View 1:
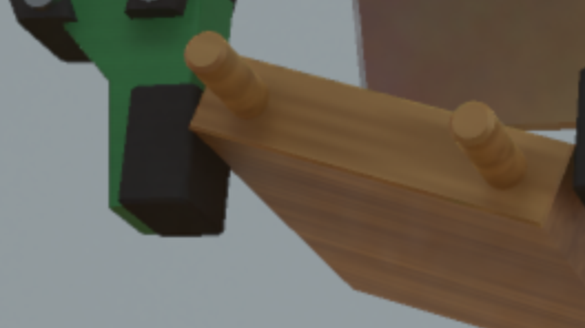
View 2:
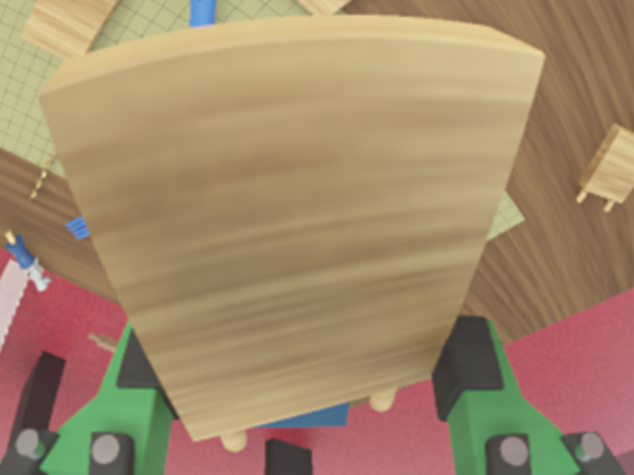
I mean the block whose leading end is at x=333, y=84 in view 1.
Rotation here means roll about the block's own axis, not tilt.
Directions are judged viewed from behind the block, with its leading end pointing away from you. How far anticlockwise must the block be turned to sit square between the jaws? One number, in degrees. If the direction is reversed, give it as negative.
-17
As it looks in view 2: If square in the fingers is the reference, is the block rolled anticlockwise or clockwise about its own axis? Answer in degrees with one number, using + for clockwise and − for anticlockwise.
-17
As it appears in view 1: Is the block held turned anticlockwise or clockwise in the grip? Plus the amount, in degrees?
Clockwise, 17°
